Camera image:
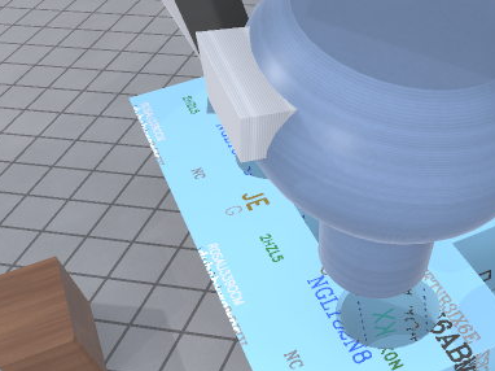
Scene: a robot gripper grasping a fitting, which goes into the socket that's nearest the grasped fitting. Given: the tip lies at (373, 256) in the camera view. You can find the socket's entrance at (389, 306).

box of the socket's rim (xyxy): [339, 271, 439, 345]
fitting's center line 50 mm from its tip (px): (405, 44)
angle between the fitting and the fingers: 23°
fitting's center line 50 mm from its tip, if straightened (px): (335, 21)

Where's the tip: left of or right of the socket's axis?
left

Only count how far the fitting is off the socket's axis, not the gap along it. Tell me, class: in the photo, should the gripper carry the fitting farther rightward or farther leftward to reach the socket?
It should carry it farther rightward.

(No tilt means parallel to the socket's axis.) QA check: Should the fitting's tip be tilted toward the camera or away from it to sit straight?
The tip should be tilted 8° toward the camera.
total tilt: 14°
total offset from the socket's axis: 1.9 mm
